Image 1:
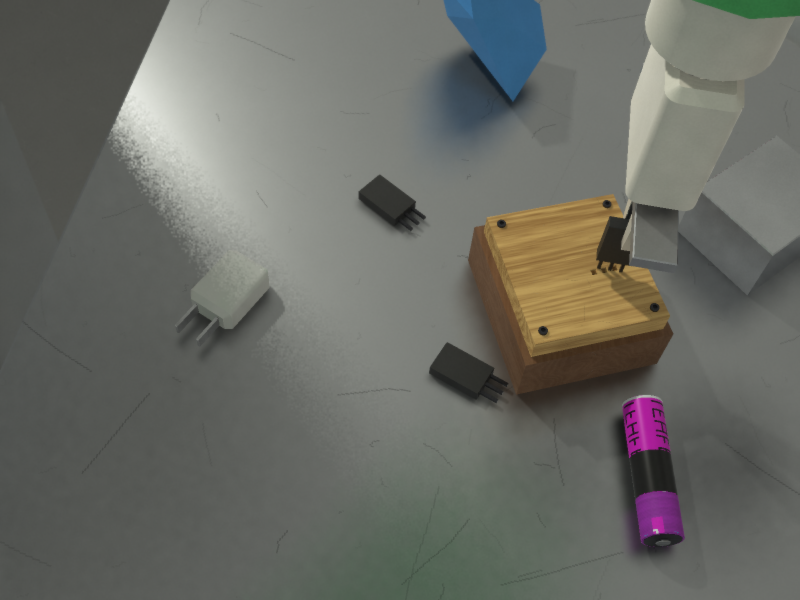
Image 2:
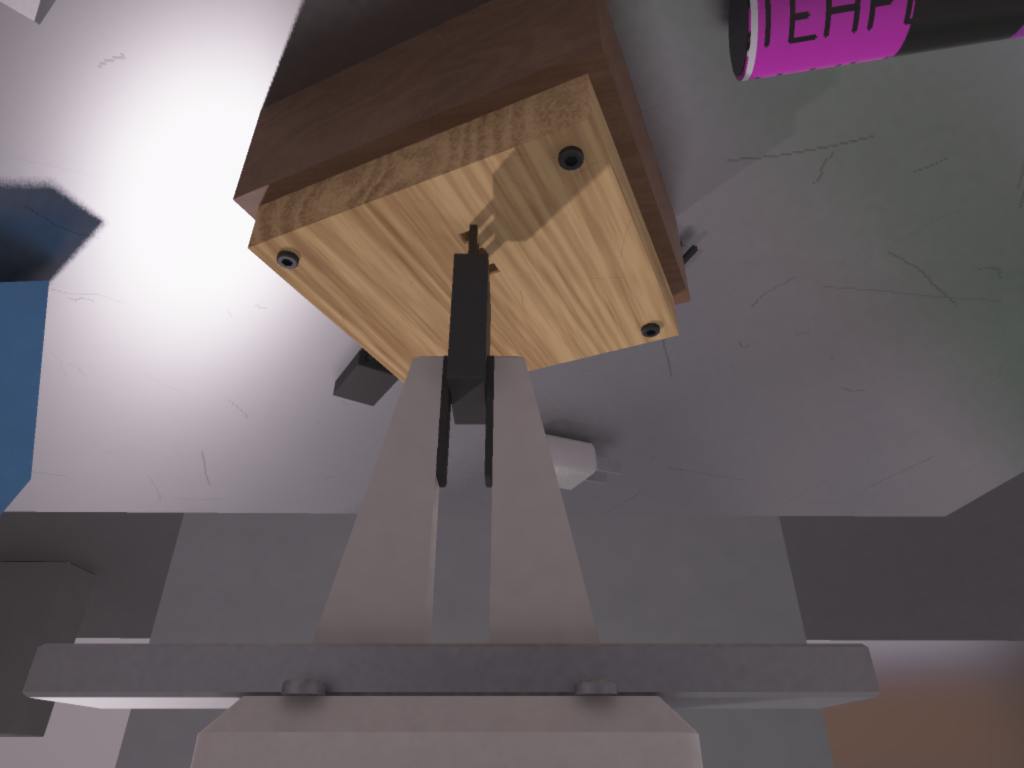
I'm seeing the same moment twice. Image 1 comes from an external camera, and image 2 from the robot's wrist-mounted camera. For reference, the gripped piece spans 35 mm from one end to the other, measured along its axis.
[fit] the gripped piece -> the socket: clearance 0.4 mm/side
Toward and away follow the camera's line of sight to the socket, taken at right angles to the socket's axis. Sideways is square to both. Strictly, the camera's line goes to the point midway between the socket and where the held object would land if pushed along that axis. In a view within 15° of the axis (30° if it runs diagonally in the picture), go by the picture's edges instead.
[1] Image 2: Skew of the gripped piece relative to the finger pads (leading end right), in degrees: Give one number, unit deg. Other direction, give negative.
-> 0
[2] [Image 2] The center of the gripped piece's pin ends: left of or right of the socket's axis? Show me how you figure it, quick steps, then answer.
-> Leading end at (475, 246), socket at (480, 253)
Gap along the axis ≈ 0.2 mm
Pushed straight in, it lands at (475, 245)
Its miss has a component of 5.2 px left
Scale that way ≈ 5.09 px/mm
Offset = 5.2 / 5.09 = 1.0 mm
Final answer: left
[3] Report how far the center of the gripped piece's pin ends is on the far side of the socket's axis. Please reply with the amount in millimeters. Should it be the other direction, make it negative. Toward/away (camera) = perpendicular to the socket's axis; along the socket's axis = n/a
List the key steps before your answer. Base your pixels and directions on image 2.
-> Image 2: leading end at (475, 246), socket at (480, 253)
Image 1: leading end at (609, 269), socket at (604, 270)
Let g be the gap along the axis, d the offset away from image 2's camera, and s the offset to the right in image 2
s ≈ -1.0 mm
In image 2 it looks -1.4 mm out along the axis: 0.74 g + 0.67 d = -1.4
In image 1 it looks 2.0 mm across the axis (right is positive): -0.98 d + 0.18 s = 2.0
Solving: g = 0.1 mm, d = -2.2 mm
Final answer: -2.2
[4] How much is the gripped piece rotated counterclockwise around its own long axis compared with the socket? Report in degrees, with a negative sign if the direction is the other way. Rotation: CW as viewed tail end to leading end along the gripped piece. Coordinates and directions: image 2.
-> -24
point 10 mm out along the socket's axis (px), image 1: (609, 257)
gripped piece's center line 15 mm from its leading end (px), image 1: (617, 250)
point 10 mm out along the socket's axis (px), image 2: (478, 293)
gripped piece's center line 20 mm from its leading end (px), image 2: (471, 329)
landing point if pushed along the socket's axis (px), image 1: (609, 269)
